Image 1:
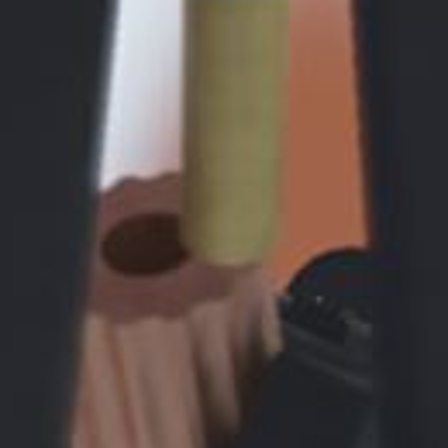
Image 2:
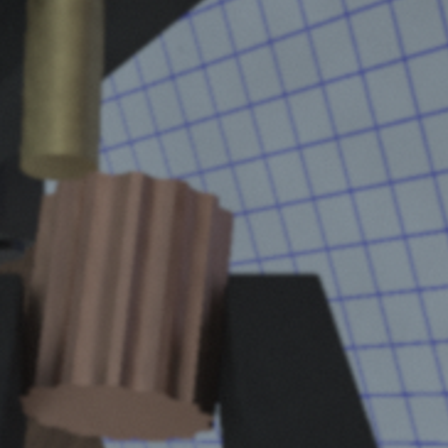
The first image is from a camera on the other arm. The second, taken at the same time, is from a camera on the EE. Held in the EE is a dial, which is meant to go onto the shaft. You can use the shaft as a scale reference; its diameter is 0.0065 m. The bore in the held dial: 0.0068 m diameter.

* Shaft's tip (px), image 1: (230, 233)
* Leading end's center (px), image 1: (149, 244)
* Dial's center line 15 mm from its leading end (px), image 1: (176, 405)
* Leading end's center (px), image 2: (138, 214)
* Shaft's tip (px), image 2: (60, 168)
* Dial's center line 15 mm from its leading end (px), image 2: (118, 387)
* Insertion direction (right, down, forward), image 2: [0.03, -0.99, 0.15]
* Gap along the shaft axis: 4 mm
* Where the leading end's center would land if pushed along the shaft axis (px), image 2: (139, 170)
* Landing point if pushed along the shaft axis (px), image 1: (149, 197)
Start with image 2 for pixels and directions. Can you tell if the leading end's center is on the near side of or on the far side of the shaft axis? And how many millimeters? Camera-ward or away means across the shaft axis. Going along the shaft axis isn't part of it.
0 mm
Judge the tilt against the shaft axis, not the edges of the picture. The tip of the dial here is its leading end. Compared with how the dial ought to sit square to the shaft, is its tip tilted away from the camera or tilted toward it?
Away from the camera
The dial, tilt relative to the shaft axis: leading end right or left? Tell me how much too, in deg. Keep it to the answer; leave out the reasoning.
Right, 5 degrees
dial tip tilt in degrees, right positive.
5
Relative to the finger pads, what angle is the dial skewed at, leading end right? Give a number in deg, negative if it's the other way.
+6
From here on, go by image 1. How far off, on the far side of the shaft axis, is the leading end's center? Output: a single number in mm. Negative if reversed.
+4
